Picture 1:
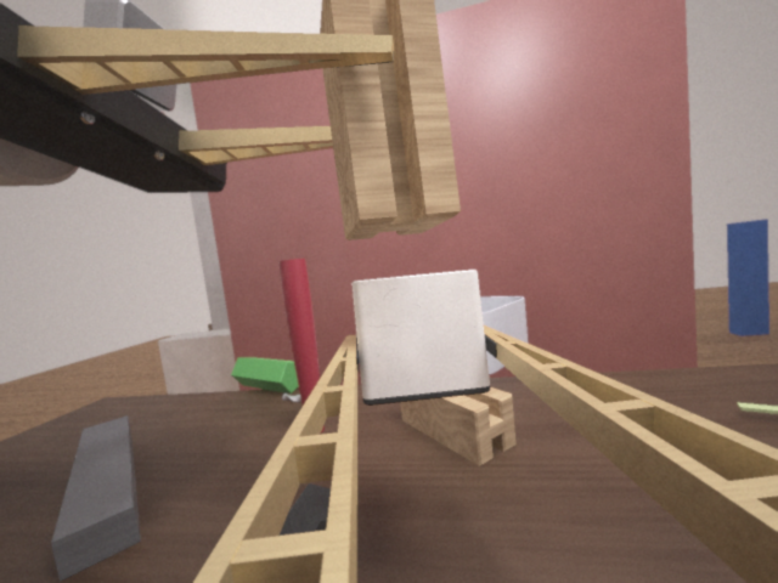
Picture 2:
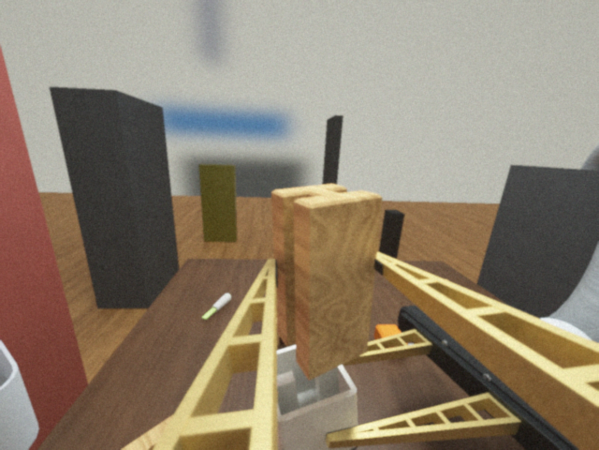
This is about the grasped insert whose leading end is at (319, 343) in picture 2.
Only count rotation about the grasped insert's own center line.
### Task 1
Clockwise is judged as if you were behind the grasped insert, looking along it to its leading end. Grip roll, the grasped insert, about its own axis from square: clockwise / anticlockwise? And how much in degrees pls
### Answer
23° anticlockwise
